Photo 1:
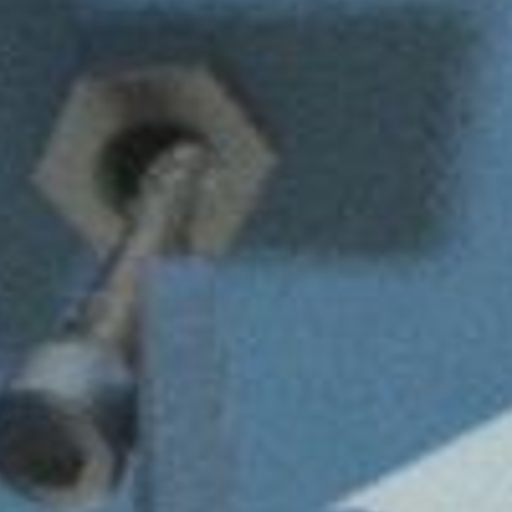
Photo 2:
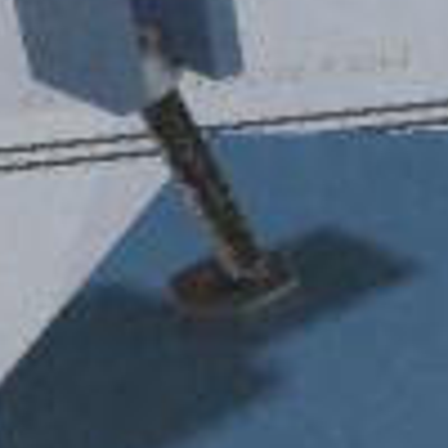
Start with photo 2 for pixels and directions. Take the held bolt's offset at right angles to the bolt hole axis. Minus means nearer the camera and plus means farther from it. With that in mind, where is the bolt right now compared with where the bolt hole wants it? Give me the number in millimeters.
+1 mm

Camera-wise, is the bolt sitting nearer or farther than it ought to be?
farther

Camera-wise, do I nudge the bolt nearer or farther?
nearer

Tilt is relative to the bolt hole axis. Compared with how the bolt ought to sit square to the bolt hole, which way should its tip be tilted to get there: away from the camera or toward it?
Toward it

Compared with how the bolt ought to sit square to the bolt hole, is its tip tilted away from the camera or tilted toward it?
Away from the camera

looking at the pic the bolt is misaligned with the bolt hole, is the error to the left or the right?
to the right

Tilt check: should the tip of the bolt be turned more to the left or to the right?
left

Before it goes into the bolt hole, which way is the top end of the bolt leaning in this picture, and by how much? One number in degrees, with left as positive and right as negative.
16°

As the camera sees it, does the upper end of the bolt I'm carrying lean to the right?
No
